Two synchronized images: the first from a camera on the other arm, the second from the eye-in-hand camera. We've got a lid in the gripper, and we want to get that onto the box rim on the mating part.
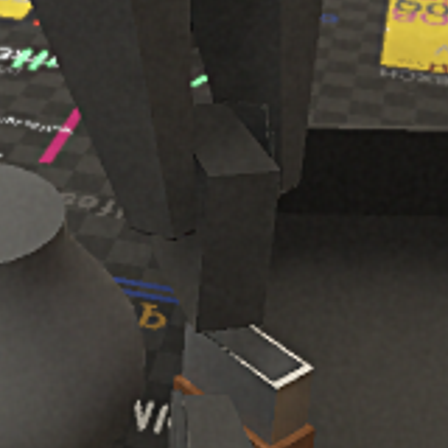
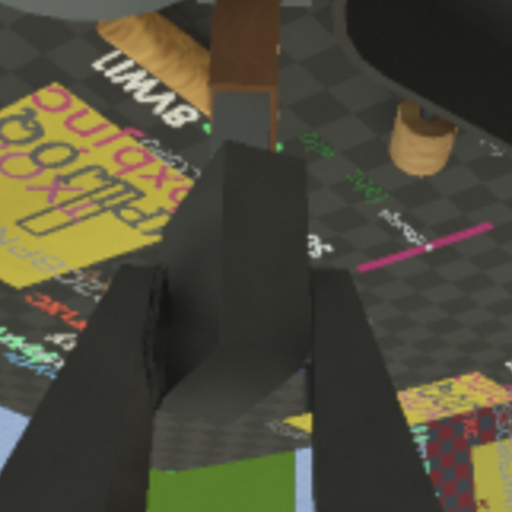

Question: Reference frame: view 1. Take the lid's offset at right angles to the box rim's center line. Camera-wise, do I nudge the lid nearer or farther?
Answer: nearer

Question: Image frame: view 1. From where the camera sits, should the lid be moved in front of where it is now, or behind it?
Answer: in front

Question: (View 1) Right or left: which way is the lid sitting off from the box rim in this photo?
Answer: left

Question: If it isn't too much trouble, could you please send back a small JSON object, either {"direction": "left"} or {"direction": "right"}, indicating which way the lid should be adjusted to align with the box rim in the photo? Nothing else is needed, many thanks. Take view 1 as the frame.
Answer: {"direction": "right"}

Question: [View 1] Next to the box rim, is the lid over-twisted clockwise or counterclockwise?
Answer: clockwise

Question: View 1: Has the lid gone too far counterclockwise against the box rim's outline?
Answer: No

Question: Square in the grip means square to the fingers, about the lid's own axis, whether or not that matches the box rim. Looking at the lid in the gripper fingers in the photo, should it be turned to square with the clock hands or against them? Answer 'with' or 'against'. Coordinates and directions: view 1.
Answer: against

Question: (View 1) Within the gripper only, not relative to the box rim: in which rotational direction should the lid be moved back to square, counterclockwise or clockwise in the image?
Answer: Counterclockwise
